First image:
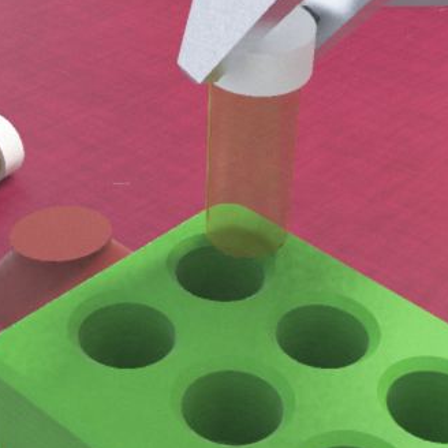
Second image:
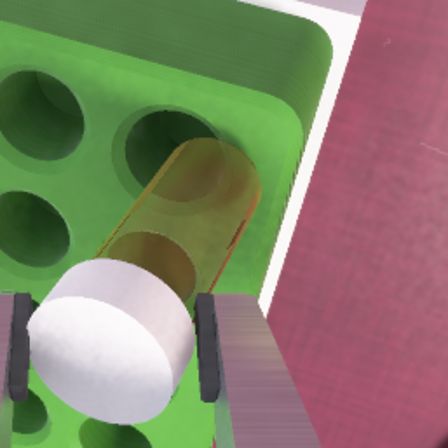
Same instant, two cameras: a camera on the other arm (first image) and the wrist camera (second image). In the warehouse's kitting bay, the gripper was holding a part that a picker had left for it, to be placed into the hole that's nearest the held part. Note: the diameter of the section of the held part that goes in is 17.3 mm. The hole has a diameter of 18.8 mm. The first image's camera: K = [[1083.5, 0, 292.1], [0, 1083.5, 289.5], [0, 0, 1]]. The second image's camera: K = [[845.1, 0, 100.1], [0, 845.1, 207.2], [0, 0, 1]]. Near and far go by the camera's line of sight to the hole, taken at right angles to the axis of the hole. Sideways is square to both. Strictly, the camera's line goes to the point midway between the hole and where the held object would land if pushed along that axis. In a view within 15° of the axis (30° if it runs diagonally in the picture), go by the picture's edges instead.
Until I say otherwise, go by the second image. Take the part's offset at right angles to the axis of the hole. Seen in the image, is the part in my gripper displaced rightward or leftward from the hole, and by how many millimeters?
Rightward, 8.2 mm
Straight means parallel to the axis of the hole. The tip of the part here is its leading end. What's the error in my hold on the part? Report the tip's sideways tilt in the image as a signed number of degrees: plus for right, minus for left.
3°
